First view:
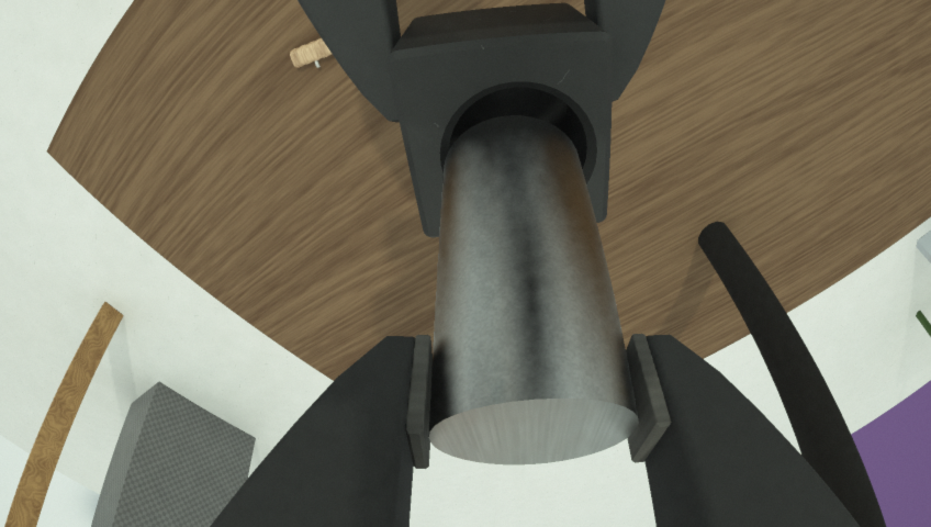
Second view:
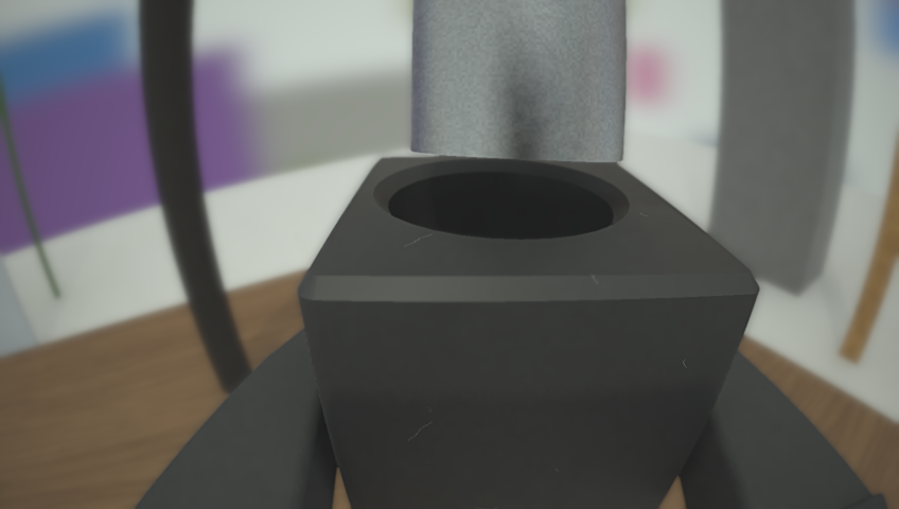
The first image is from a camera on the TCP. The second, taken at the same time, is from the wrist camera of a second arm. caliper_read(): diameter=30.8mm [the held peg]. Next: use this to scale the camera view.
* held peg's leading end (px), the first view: x=512, y=173
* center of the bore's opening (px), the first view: x=519, y=156
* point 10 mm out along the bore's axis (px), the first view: x=523, y=178
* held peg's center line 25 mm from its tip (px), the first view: x=520, y=258
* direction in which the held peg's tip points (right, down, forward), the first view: [0.01, -0.77, 0.64]
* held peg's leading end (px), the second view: x=516, y=153
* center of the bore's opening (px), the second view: x=501, y=187
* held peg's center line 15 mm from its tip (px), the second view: x=519, y=51
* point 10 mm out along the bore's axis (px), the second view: x=504, y=119
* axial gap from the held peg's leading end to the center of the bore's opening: 4.9 mm
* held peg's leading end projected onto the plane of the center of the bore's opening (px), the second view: x=515, y=185
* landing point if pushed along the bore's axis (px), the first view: x=510, y=163

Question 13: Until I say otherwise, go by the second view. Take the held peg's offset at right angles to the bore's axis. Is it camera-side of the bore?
No.

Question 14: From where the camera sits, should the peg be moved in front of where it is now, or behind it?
in front

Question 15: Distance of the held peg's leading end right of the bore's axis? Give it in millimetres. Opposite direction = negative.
1.9

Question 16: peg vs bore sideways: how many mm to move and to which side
1.9 mm, left

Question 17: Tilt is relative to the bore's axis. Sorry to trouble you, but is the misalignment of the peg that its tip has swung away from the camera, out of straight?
No

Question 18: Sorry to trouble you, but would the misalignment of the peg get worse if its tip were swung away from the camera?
No
